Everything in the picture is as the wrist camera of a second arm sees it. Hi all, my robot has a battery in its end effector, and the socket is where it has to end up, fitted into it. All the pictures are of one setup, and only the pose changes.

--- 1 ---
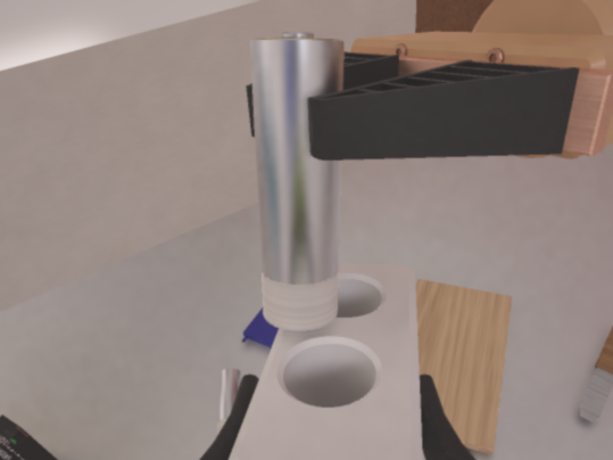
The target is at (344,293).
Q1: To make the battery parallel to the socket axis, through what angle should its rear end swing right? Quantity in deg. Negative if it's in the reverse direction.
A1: -3
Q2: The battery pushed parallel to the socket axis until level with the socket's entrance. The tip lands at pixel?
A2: (300,315)
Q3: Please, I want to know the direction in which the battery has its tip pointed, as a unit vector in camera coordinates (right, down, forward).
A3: [-0.01, 0.91, 0.41]

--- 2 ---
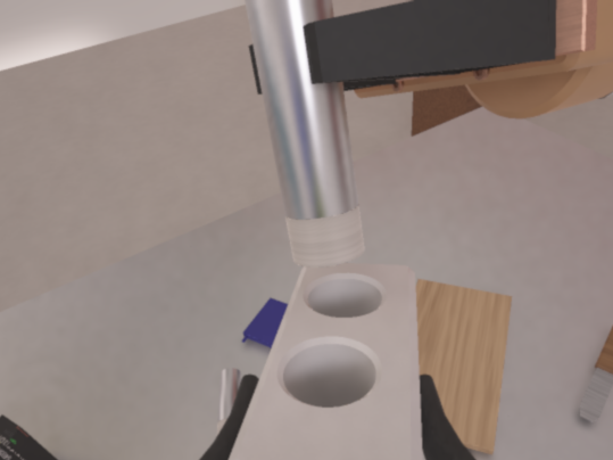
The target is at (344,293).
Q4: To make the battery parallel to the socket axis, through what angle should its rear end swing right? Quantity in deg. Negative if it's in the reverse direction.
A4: 7
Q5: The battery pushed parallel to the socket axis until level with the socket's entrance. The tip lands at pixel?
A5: (330,293)
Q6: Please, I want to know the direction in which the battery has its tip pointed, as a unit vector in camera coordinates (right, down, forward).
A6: [0.15, 0.93, 0.34]

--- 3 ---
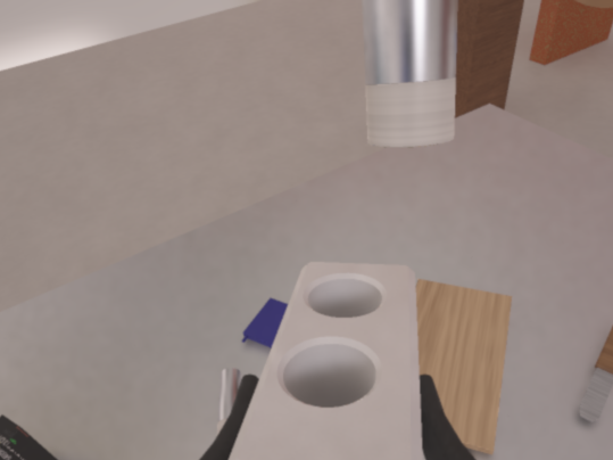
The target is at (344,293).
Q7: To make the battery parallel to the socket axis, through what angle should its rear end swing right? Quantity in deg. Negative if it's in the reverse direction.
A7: 3
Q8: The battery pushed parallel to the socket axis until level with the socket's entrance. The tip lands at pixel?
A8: (402,300)
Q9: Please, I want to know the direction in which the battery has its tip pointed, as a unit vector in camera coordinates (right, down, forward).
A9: [0.07, 0.92, 0.38]

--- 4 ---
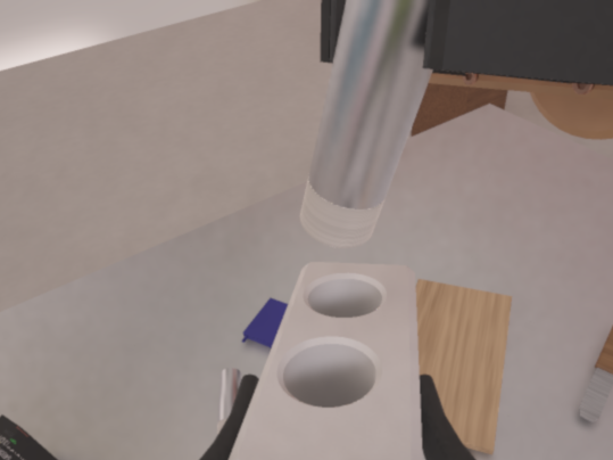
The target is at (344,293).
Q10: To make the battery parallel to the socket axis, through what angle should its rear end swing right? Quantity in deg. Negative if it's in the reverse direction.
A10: -14
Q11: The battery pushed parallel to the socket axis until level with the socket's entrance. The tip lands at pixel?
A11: (338,293)
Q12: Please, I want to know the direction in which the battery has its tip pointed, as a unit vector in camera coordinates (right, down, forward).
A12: [-0.20, 0.68, 0.70]

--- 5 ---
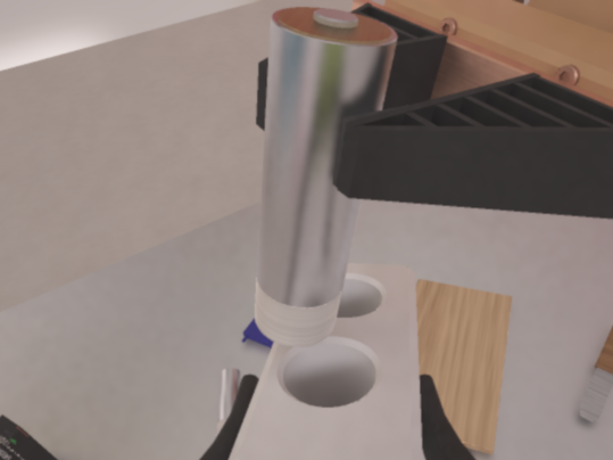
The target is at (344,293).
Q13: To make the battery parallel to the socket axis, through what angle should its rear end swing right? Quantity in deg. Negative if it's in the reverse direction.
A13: -9
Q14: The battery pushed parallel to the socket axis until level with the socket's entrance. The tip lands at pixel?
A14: (297,337)
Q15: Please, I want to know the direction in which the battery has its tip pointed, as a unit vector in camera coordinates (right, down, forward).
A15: [-0.14, 0.75, 0.64]

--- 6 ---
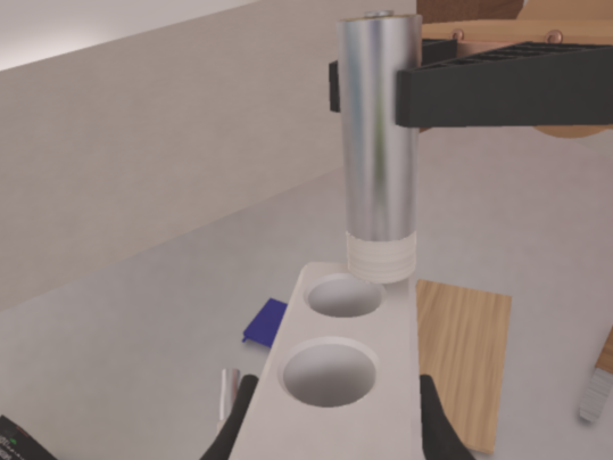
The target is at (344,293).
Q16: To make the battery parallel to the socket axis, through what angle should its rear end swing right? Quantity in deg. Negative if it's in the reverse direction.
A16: 2
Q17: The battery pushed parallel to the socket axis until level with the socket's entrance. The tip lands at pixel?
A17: (381,279)
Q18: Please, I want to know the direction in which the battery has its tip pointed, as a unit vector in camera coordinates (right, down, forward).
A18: [0.06, 0.88, 0.48]

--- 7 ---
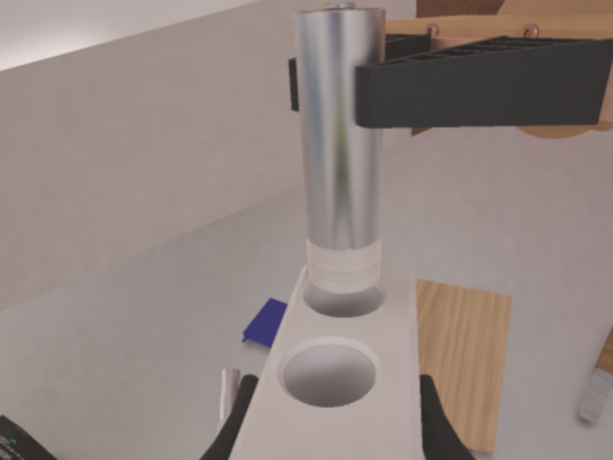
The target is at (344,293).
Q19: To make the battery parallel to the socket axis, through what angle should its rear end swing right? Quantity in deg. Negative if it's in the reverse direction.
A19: 0
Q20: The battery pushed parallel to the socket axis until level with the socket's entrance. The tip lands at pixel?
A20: (344,293)
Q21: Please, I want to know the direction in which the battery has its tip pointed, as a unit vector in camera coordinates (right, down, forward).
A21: [0.03, 0.87, 0.48]

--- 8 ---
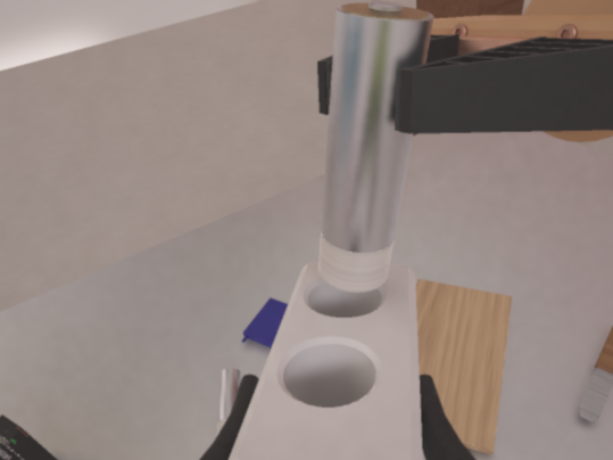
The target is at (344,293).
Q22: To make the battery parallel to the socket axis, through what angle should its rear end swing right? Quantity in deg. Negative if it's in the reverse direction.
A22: -6
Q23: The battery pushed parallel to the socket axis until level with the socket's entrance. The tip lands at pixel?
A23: (353,290)
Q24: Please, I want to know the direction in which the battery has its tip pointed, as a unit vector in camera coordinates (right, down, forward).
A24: [-0.07, 0.80, 0.59]
